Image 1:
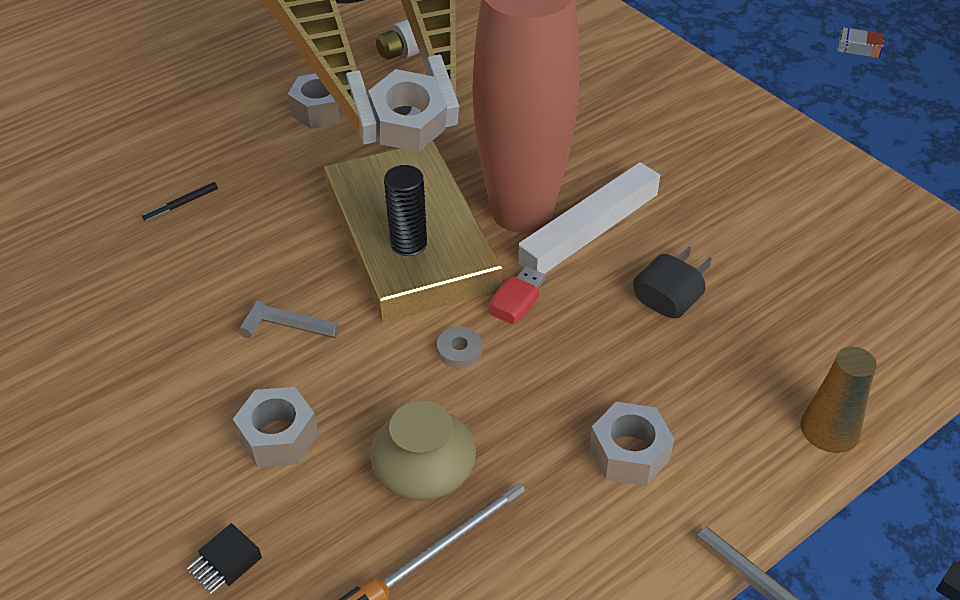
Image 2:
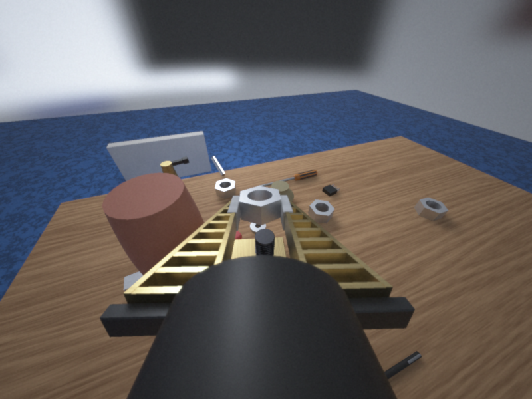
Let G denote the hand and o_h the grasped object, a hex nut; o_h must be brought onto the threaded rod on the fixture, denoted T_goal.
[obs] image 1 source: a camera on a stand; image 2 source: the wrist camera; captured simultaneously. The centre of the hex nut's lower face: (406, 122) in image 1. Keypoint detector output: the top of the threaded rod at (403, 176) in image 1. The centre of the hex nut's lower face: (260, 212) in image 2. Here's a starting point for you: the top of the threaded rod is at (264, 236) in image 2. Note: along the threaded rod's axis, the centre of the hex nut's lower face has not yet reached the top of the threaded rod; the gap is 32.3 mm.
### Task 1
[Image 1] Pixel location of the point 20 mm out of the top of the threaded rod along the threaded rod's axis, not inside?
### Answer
(401, 144)

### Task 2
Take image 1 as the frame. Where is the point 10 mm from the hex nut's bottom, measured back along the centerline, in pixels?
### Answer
(407, 108)

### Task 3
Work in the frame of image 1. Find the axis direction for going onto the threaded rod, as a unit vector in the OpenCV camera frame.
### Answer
[0.01, 0.68, 0.73]

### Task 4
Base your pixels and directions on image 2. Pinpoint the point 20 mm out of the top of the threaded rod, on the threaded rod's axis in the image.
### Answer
(264, 222)

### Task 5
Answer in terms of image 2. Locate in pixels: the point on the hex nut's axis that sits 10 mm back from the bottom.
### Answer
(260, 202)

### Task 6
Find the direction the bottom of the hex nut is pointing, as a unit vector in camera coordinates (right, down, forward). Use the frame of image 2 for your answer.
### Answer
[0.02, 0.88, 0.47]

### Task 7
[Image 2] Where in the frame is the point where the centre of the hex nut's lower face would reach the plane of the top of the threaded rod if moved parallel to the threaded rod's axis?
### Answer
(261, 236)

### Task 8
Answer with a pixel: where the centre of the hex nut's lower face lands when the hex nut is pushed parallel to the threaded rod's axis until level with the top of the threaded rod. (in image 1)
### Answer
(410, 174)

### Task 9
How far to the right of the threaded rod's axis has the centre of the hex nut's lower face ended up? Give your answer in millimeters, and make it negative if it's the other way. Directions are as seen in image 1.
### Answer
4

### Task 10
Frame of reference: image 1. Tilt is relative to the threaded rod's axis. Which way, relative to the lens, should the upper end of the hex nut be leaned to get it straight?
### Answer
Away from the lens

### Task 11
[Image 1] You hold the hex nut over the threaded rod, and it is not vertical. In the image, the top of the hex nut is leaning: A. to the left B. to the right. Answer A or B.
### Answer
B

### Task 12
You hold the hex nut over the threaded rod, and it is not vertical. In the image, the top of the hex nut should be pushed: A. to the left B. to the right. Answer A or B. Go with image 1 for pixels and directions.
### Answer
A
